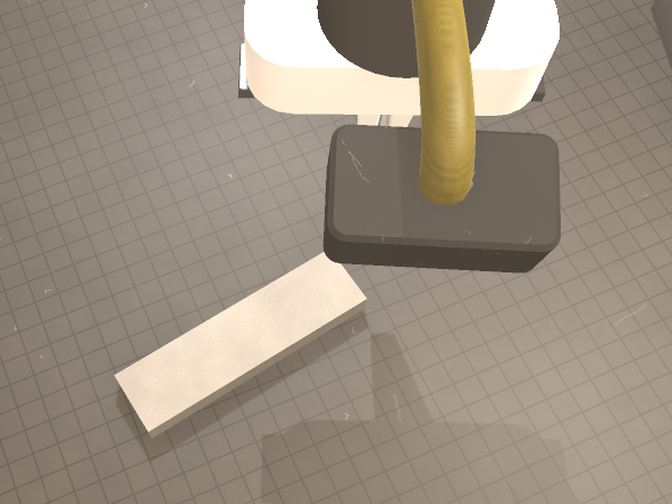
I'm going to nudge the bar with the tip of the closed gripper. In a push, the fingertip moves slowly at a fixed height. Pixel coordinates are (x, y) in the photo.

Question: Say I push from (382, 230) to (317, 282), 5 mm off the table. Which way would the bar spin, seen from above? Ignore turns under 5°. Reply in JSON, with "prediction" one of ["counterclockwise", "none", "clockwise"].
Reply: {"prediction": "none"}
